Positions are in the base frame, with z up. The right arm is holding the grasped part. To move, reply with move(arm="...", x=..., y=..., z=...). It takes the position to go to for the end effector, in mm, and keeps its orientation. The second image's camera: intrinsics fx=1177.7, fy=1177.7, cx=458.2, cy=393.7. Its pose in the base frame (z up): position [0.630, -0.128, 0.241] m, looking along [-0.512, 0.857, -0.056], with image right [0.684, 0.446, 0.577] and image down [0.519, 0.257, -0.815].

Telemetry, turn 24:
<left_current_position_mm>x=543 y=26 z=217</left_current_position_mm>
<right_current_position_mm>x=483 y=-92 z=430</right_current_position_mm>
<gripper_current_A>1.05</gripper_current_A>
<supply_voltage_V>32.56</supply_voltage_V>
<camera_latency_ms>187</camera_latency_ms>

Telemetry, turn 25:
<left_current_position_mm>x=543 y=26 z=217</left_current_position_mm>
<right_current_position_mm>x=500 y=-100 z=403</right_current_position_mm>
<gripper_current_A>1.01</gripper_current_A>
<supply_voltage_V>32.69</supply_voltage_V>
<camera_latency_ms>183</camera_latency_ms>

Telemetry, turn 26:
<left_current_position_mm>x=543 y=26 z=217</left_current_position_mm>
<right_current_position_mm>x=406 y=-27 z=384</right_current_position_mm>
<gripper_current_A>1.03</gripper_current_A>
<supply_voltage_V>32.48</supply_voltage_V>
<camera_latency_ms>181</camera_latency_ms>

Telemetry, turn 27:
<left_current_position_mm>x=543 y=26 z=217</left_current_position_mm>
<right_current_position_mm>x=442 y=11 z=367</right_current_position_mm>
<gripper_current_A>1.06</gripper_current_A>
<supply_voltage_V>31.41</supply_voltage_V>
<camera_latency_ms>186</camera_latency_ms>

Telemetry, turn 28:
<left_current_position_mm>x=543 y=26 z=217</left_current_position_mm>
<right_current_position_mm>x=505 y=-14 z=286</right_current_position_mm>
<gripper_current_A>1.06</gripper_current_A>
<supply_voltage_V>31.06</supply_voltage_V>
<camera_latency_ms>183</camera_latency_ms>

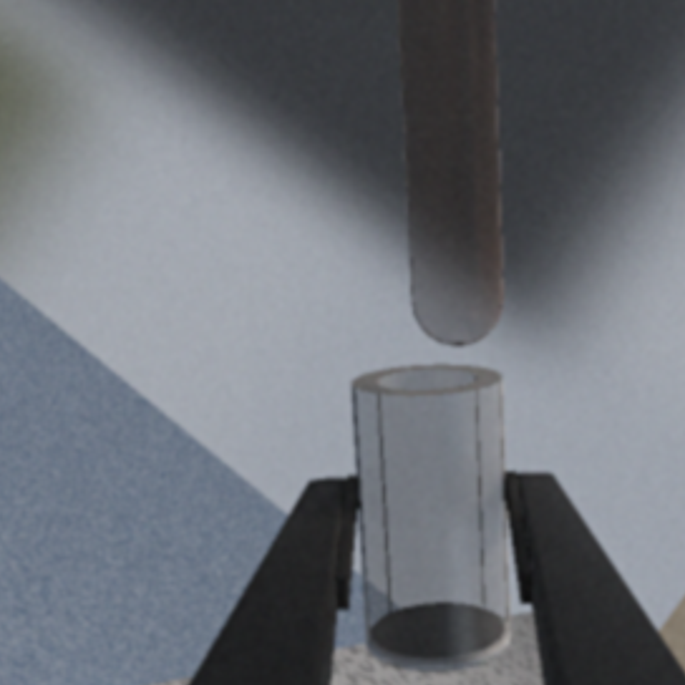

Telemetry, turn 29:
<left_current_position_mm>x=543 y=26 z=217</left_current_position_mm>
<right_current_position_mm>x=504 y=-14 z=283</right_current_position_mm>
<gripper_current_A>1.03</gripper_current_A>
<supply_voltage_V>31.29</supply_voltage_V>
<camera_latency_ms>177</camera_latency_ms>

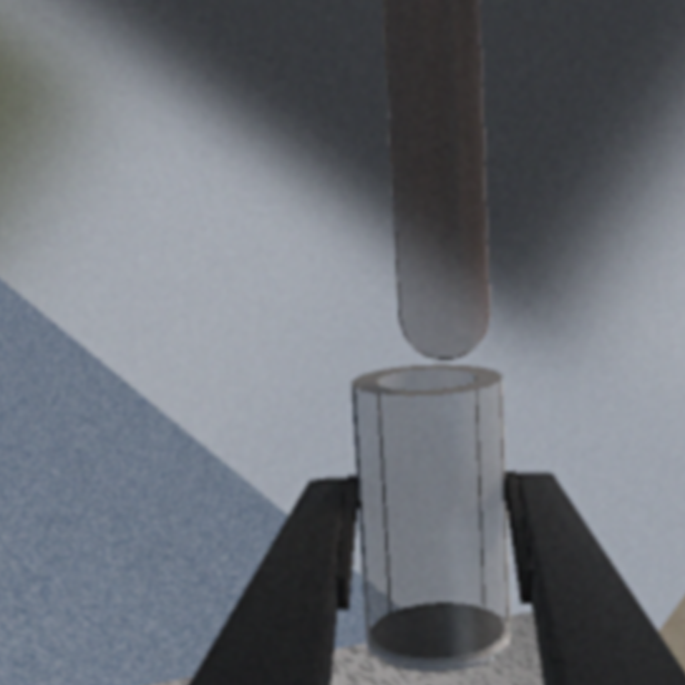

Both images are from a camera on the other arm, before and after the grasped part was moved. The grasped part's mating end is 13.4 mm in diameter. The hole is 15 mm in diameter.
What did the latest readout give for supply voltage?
31.29 V
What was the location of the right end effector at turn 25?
x=500 y=-100 z=403
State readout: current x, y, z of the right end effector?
x=504 y=-14 z=283
